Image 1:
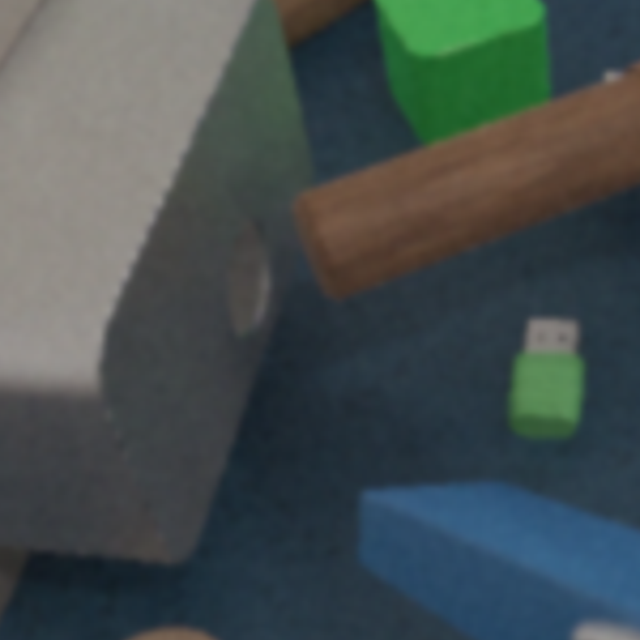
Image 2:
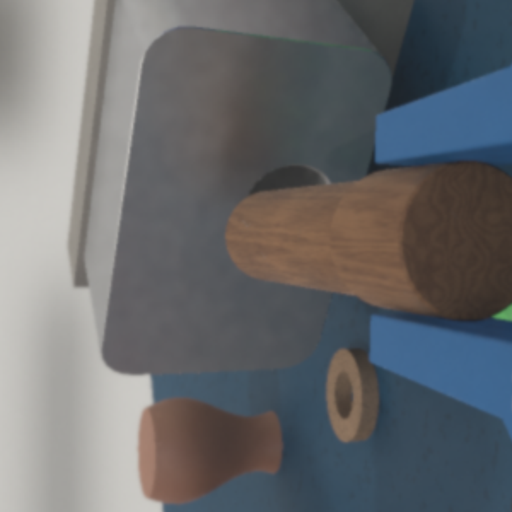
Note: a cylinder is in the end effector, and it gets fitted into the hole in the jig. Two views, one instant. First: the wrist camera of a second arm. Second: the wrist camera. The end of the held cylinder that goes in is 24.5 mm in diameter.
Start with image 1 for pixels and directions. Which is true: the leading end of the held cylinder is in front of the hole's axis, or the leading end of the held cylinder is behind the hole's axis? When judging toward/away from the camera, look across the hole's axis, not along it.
in front
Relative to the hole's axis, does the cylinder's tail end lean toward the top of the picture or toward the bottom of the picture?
up
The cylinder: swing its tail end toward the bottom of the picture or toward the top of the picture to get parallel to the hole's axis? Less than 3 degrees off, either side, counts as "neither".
down
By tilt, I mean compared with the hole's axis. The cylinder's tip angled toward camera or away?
toward
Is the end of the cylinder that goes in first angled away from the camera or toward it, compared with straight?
toward
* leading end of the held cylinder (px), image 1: (310, 250)
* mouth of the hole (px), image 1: (249, 278)
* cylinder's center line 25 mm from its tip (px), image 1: (416, 210)
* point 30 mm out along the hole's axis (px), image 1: (379, 285)
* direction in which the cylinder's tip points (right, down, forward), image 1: [-0.91, 0.35, -0.23]
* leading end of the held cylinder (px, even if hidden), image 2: (267, 235)
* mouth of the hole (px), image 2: (289, 203)
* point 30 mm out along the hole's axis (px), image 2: (318, 262)
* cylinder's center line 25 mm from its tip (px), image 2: (297, 236)
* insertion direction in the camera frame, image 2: [-0.38, -0.55, 0.74]
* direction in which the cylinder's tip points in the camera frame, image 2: [-0.47, 0.00, 0.88]
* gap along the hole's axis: 16 mm
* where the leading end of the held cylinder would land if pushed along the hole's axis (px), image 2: (253, 204)
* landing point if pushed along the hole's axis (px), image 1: (238, 246)
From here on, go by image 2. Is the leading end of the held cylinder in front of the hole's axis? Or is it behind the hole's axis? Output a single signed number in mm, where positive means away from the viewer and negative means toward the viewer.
-5
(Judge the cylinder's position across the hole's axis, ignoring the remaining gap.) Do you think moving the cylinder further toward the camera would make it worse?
Yes
